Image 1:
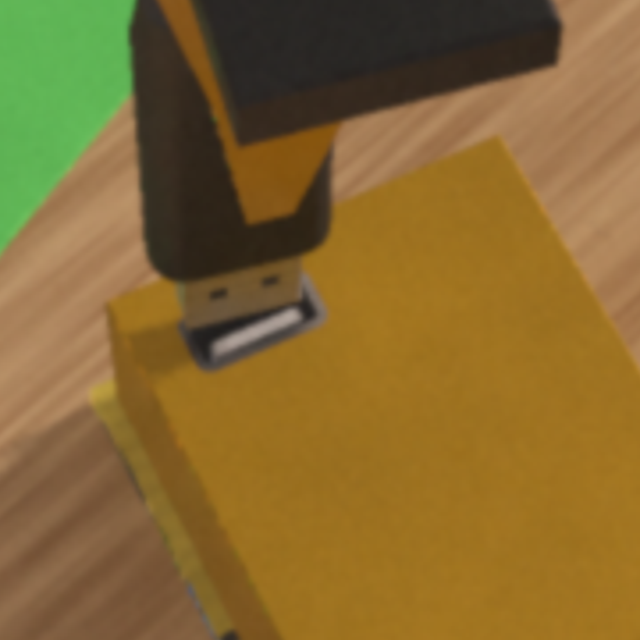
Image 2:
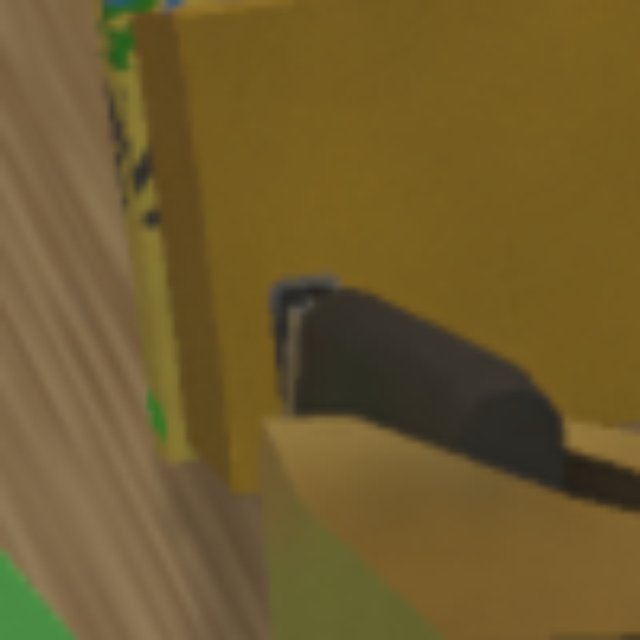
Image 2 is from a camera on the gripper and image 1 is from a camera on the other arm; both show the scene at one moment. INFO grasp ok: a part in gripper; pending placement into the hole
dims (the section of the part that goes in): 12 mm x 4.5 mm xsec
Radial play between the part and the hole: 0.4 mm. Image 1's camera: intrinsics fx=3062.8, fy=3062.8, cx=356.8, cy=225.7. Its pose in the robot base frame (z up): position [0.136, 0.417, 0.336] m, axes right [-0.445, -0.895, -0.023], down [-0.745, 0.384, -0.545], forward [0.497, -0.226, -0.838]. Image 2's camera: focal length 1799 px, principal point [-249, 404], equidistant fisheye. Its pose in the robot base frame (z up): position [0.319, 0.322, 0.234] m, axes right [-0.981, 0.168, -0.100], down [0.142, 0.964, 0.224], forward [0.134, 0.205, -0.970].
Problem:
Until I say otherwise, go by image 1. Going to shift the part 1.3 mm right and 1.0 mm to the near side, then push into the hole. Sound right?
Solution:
Not yet. Tilt the part's rear end 3° to the near side, pivoting on its tip. Roll it 10° counterclockwise, as seen from its rear end. Then make that move, and slide it straight in.

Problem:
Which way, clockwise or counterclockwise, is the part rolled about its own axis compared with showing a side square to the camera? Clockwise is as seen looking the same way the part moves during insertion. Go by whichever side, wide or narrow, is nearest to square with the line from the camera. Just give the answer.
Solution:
Counterclockwise
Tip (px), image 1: [238, 297]
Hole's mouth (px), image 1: [252, 320]
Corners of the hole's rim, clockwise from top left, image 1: [185, 324], [297, 276], [320, 316], [207, 366]
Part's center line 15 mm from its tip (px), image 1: [237, 219]
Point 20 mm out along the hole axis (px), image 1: [249, 225]
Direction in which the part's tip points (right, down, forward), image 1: [-0.02, 0.52, 0.85]
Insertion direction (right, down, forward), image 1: [-0.01, 0.48, 0.88]
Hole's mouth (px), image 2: [311, 353]
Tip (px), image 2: [307, 370]
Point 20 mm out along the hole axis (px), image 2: [378, 397]
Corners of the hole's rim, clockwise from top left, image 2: [278, 290], [330, 282], [344, 414], [292, 423]
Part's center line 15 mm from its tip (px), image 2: [350, 401]
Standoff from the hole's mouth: 3.3 mm
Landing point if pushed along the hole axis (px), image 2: [298, 364]
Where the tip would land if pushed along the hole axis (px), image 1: [239, 312]
